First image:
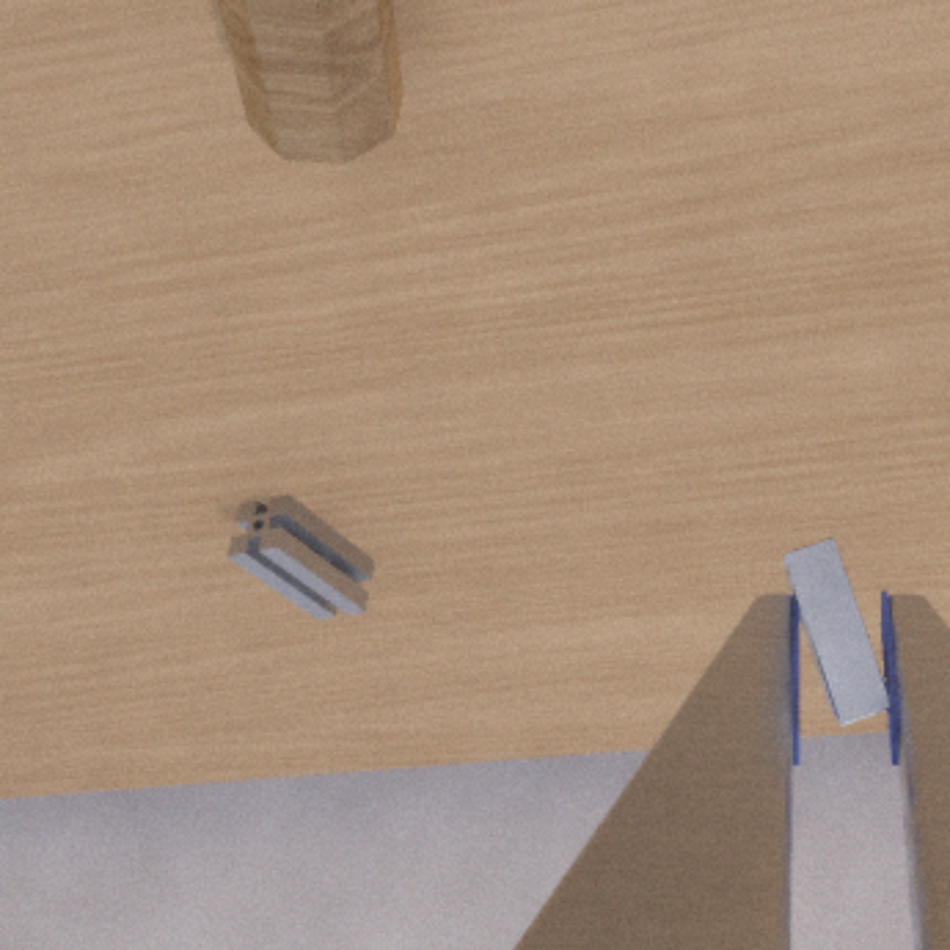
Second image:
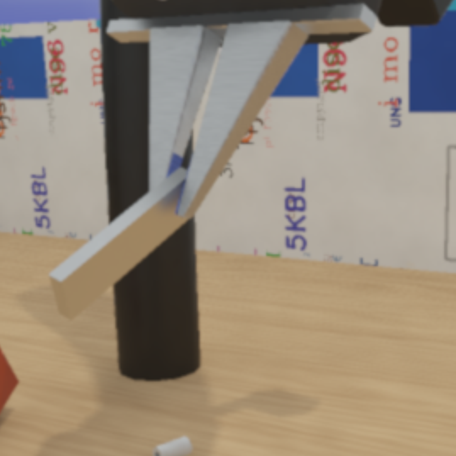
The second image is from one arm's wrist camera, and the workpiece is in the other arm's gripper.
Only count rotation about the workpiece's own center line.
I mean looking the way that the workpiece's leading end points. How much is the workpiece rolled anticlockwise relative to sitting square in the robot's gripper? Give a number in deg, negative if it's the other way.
19
